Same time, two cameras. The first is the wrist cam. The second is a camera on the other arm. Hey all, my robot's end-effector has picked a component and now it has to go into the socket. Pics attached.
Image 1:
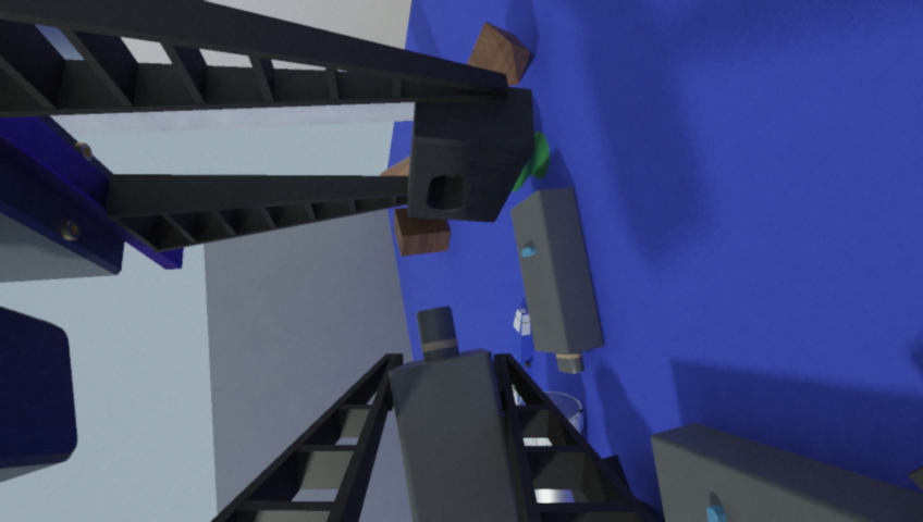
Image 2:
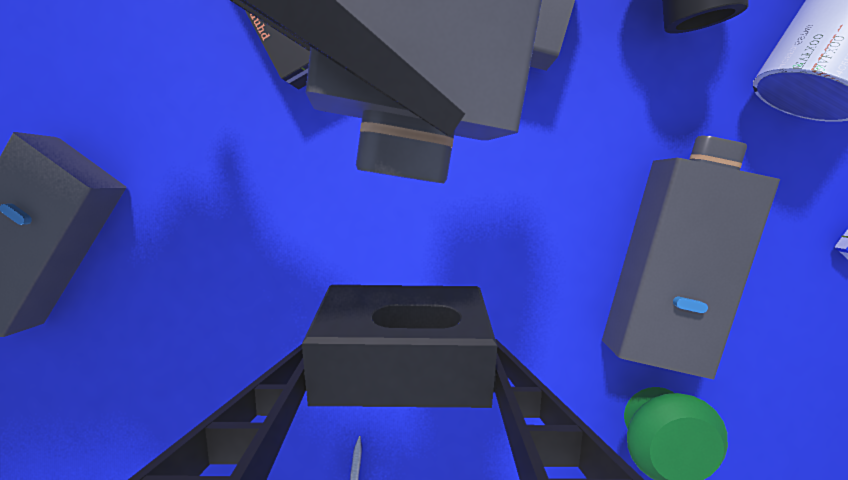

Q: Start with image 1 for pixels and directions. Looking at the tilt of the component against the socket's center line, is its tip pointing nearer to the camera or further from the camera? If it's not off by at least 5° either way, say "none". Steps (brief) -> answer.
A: If it were straight, the component would be seen about 77° from end-on
It's seen about 86° from end-on
Its tail end leans 86 - 77 = 9° further from the camera, so its tip points nearer to the camera
Answer: Nearer
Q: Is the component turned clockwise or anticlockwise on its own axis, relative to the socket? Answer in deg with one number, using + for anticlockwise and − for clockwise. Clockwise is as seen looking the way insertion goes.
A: 9
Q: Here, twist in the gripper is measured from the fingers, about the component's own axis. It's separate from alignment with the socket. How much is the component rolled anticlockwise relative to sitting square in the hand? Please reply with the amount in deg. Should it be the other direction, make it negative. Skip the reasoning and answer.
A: -1
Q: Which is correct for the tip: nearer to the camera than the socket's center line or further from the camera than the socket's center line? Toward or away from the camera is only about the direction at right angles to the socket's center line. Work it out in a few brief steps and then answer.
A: Image 1: tip at [434, 310], socket at [447, 194]
Image 2: tip at [401, 177], socket at [416, 315]
Let g be the gap along the axis, d the offset away from image 1's camera, and s the offset to the right in image 1
s ≈ -2.6 mm
In image 1 it looks 25.6 mm out along the axis: 0.88 g + 0.47 d + 0.01 s = 25.6
In image 2 it looks -3.1 mm across the axis (right is positive): 1.0 d - 0.1 s = -3.1
Solving: g = 30.9 mm, d = -3.4 mm
Answer: Nearer
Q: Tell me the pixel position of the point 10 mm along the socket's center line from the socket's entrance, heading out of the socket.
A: [447, 231]
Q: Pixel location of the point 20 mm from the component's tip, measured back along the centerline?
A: [450, 402]
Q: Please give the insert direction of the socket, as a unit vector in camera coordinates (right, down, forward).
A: [0.00, -0.94, 0.34]
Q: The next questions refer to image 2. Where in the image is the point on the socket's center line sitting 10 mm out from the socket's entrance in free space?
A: [416, 273]
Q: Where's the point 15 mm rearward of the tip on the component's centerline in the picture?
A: [413, 94]
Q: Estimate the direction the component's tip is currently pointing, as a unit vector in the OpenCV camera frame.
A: [-0.15, 0.98, 0.12]
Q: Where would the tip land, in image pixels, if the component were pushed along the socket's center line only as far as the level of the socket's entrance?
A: [401, 322]
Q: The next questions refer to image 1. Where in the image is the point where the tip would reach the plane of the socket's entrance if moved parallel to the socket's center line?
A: [437, 187]
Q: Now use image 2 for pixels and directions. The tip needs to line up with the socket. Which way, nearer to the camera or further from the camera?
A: Further
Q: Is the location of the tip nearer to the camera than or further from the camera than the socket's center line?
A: Nearer
